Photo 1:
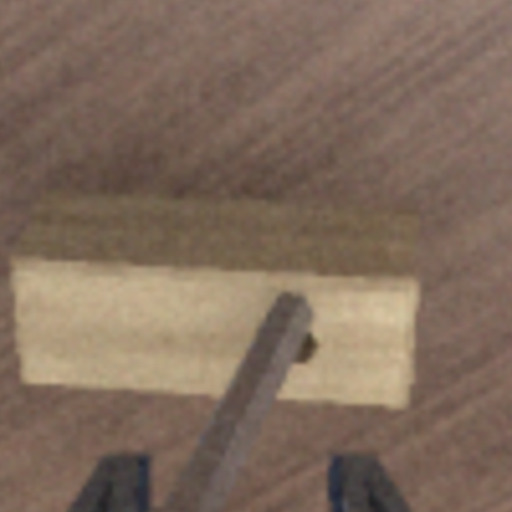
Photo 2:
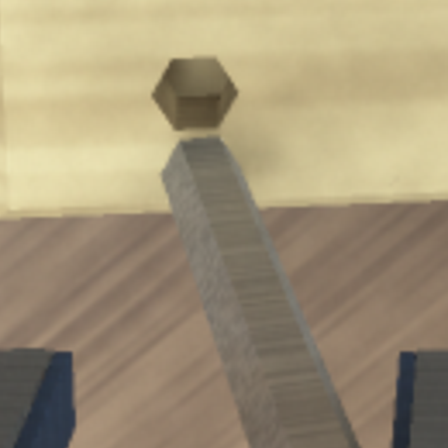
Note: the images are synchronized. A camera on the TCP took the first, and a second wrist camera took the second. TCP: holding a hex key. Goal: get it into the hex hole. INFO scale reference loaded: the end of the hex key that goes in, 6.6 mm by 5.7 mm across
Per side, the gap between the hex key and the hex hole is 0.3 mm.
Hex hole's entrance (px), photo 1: (294, 345)
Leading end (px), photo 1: (293, 309)
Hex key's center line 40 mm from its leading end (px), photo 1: (208, 477)
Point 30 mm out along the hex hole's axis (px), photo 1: (275, 475)
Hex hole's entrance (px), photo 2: (195, 93)
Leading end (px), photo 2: (199, 168)
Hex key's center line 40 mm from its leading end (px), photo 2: (291, 412)
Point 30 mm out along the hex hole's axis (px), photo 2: (181, 249)
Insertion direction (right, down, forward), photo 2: [-0.09, -0.20, 0.97]
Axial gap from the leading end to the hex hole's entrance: 0.6 mm
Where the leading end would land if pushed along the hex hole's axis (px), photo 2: (199, 165)
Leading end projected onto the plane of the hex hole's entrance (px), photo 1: (293, 307)
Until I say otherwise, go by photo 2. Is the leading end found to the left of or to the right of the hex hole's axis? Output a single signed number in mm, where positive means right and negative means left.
0.8
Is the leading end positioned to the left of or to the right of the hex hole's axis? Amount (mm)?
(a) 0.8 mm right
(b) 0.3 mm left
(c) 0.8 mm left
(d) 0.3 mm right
a
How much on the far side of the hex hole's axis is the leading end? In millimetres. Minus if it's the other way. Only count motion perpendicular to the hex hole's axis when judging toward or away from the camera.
6.2
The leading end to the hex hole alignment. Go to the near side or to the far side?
Near side
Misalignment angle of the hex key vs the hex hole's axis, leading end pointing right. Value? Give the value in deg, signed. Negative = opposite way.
-10
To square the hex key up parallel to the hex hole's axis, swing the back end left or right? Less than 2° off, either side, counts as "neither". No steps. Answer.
Left
